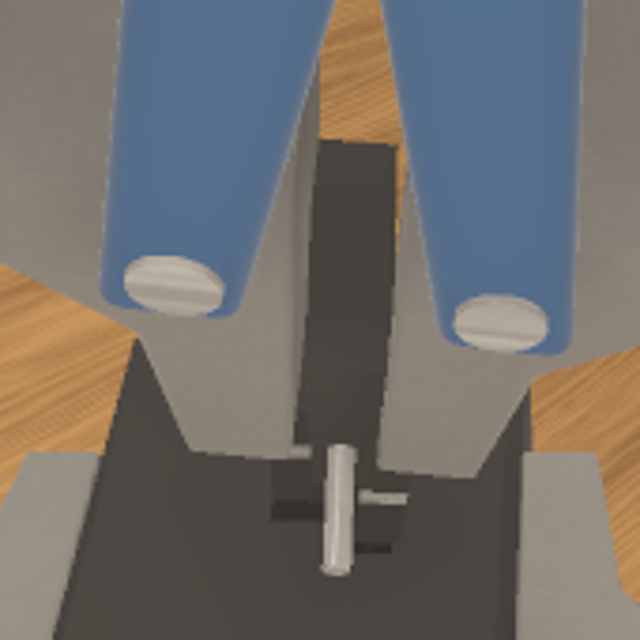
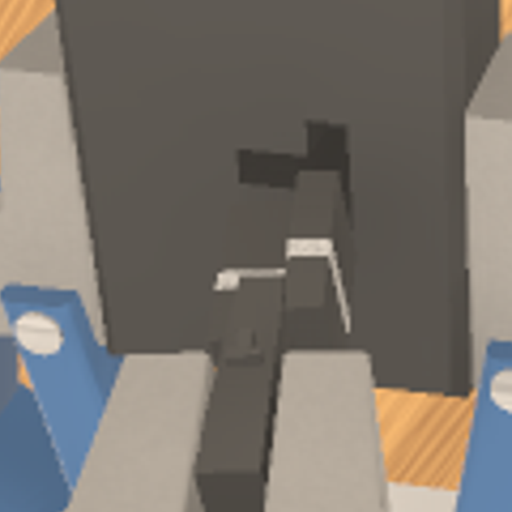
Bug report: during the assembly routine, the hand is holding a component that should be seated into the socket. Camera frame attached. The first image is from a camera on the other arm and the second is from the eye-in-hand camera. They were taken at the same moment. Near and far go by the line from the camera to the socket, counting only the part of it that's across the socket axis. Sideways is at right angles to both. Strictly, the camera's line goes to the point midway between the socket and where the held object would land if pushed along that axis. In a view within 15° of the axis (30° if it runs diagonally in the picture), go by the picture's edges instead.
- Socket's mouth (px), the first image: (334, 505)
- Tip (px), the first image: (337, 485)
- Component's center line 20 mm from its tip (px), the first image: (345, 362)
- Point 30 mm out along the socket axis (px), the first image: (275, 208)
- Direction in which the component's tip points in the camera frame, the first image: [-0.18, 0.39, 0.91]
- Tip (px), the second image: (290, 212)
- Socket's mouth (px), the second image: (293, 172)
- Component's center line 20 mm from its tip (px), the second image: (266, 393)
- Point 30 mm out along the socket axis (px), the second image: (169, 354)
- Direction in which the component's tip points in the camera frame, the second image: [-0.01, -0.80, 0.61]
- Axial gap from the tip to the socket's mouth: 4.2 mm
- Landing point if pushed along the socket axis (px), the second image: (305, 189)
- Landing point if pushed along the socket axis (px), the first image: (343, 520)
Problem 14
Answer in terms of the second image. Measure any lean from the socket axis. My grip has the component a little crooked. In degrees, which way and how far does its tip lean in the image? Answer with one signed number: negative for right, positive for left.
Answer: 18°
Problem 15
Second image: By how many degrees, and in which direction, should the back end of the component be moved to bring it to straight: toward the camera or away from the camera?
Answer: 9°, toward the camera
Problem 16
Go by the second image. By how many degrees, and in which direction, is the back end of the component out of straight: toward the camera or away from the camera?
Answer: 9°, away from the camera
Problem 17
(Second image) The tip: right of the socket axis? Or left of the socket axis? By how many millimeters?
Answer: 1.6 mm right
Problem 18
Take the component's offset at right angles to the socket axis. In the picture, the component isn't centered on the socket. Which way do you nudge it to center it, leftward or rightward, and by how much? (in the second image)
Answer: Leftward, 1.6 mm
